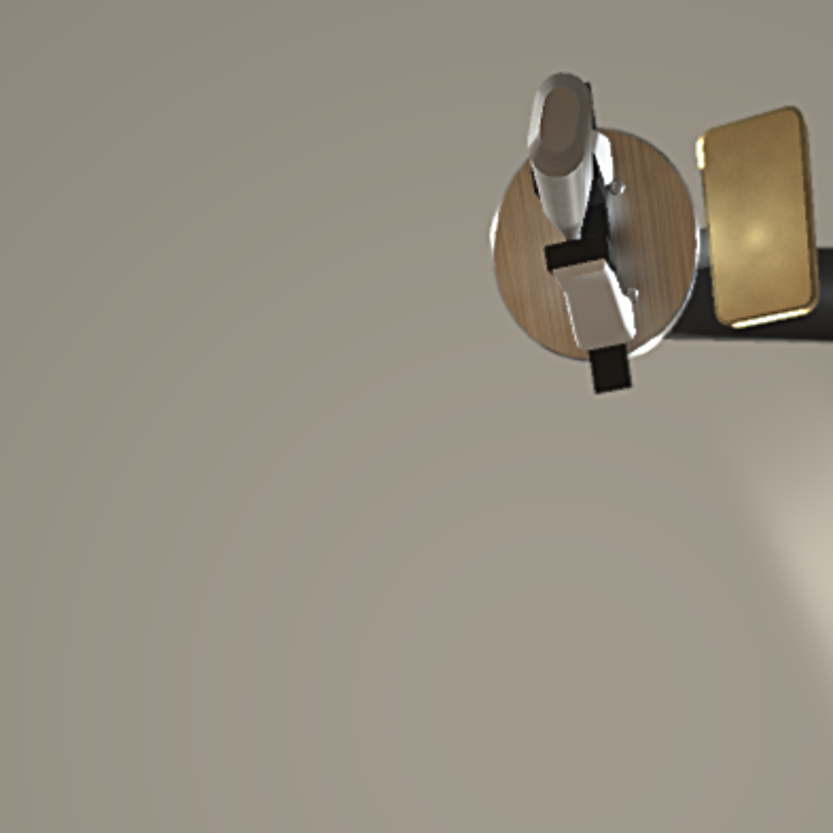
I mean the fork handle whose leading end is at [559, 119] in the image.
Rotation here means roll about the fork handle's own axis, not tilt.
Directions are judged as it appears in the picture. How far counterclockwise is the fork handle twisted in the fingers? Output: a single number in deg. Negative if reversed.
-22
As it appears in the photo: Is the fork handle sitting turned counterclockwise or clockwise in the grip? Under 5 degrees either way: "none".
clockwise
